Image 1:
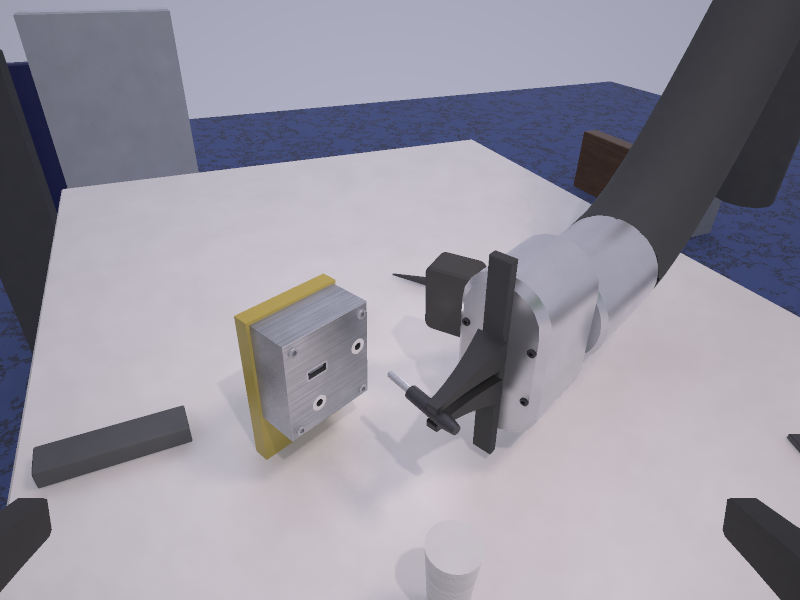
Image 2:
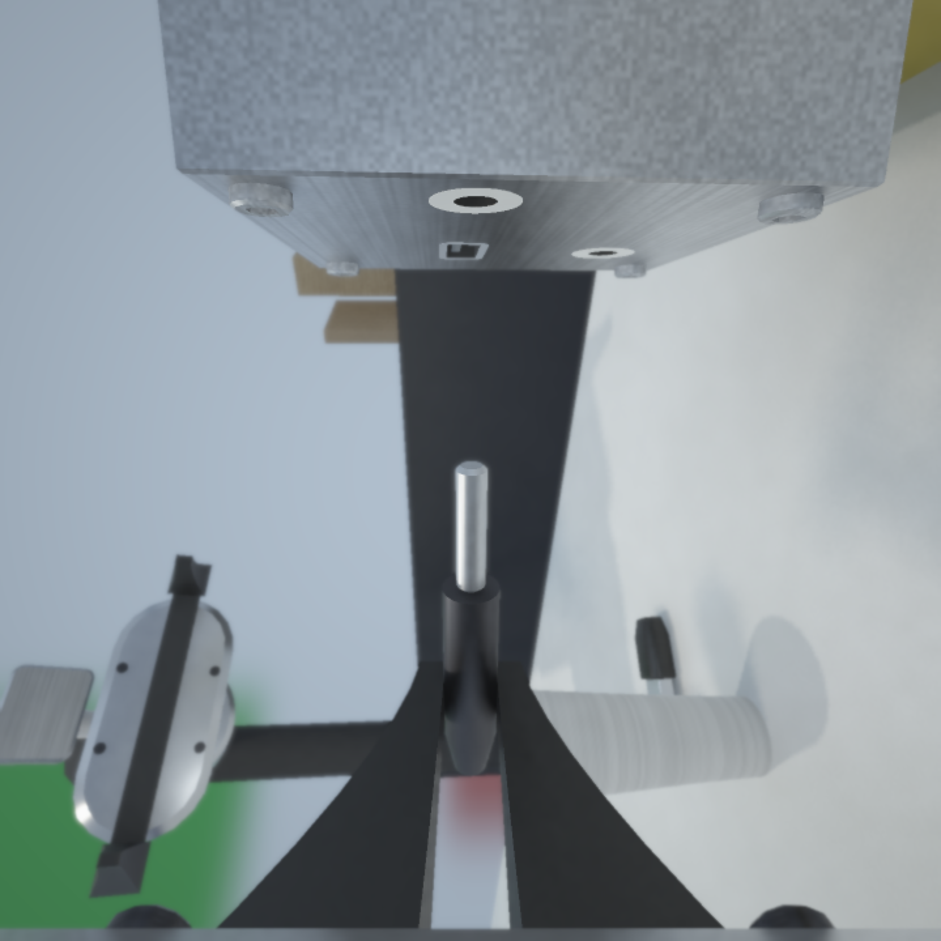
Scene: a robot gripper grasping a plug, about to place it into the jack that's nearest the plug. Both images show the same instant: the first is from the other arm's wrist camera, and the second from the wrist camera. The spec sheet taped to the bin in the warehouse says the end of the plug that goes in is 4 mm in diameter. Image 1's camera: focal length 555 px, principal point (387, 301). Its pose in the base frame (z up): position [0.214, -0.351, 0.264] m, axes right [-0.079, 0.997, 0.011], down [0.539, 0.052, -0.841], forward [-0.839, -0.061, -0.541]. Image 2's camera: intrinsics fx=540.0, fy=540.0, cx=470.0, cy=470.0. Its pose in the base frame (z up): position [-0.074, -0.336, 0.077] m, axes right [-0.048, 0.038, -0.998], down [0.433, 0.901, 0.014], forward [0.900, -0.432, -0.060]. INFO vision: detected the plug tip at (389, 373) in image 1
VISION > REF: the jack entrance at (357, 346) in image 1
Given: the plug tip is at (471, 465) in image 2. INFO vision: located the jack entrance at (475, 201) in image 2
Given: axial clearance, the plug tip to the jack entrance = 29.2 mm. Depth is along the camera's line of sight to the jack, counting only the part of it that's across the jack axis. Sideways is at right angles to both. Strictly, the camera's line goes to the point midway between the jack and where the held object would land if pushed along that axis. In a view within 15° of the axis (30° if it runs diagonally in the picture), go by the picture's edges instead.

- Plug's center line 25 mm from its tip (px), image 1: (420, 399)
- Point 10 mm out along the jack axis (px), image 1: (370, 353)
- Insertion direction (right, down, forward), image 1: [-0.73, -0.38, 0.57]
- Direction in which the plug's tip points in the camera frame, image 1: [-0.61, -0.44, 0.66]
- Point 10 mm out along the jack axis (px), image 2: (475, 301)
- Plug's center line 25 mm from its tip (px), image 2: (470, 628)
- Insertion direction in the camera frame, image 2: [0.00, -0.98, -0.22]
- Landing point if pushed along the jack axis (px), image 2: (471, 213)
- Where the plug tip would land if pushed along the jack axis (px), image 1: (351, 350)
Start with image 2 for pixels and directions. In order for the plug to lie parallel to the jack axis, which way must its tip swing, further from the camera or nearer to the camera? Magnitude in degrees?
Further, 9 degrees
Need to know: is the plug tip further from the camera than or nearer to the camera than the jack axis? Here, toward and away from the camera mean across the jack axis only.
Further
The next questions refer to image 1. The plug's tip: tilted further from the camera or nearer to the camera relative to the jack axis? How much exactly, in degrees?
Further, 6 degrees
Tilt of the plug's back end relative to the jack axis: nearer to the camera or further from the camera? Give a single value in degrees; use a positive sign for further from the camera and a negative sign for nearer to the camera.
-6
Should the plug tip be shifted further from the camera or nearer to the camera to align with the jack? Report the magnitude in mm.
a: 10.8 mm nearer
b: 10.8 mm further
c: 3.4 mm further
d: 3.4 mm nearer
c
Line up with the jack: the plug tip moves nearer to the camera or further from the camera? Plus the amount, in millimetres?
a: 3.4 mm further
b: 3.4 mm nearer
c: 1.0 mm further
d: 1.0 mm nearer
a
